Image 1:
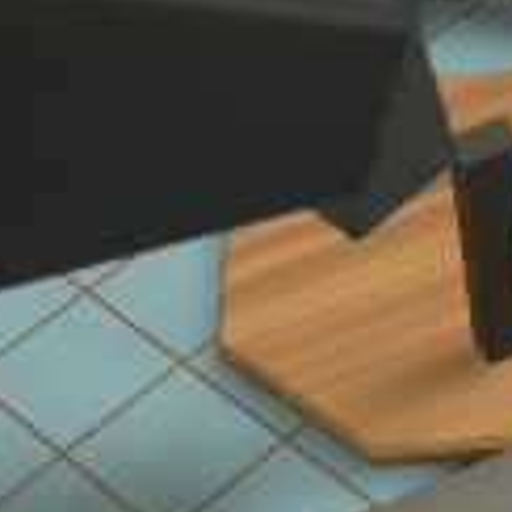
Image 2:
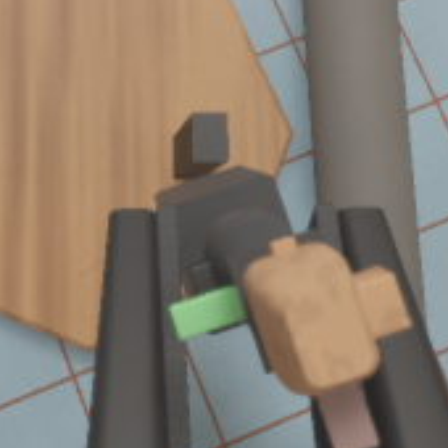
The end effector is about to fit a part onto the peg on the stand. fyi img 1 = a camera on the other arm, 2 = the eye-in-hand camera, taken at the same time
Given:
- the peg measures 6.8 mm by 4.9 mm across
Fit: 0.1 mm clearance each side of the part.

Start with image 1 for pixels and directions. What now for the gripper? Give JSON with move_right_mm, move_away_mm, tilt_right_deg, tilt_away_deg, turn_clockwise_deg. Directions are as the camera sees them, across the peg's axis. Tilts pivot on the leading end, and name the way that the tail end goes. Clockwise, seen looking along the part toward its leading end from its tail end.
{"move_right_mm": 11.8, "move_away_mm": 3.9, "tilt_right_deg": 7, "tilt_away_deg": 1, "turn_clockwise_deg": 18}
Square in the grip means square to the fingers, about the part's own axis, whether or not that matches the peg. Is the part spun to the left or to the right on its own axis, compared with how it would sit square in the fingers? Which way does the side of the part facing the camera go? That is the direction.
Right
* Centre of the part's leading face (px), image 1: (371, 174)
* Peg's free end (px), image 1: (484, 140)
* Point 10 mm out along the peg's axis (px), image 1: (475, 65)
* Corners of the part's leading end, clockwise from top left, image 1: (279, 190), (384, 106), (464, 158), (357, 245)
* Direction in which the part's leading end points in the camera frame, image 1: [0.22, 0.62, 0.75]
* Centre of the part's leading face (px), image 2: (215, 231)
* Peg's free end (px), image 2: (210, 136)
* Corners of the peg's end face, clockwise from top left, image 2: (191, 111), (227, 111), (229, 162), (193, 162)
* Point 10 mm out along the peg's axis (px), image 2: (219, 128)
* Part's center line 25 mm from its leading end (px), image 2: (240, 254)
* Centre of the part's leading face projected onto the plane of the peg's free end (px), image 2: (214, 231)
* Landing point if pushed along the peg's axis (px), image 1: (373, 183)
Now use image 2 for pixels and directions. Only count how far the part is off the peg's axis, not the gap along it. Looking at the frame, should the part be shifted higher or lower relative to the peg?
Higher
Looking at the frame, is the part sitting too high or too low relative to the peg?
Too low
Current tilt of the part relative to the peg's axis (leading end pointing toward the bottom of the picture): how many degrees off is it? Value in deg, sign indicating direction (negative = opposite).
-7.1
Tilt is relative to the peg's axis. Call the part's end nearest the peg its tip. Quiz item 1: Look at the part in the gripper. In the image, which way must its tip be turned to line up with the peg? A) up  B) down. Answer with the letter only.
B
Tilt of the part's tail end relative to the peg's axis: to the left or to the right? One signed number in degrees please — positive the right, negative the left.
-1.0
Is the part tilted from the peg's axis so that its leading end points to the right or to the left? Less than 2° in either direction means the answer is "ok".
ok
